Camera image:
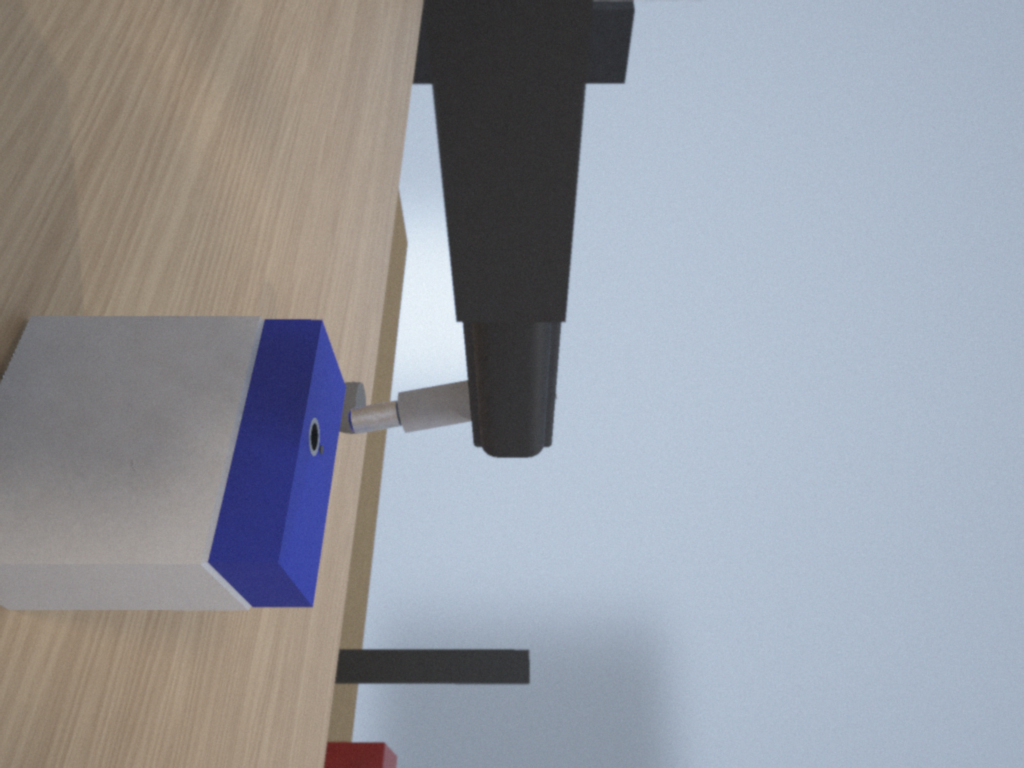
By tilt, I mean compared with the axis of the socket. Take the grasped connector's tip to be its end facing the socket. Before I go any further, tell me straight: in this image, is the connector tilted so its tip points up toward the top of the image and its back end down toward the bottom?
No
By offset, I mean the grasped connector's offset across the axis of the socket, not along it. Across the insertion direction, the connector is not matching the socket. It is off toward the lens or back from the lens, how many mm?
Toward the lens, 2 mm.
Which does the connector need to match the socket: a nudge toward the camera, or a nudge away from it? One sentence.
It needs a nudge away from the camera.
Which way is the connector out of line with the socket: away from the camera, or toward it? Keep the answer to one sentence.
It is out of line toward the camera.
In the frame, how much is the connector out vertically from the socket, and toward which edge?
3 mm, toward the top edge
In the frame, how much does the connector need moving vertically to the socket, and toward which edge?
3 mm, toward the bottom edge
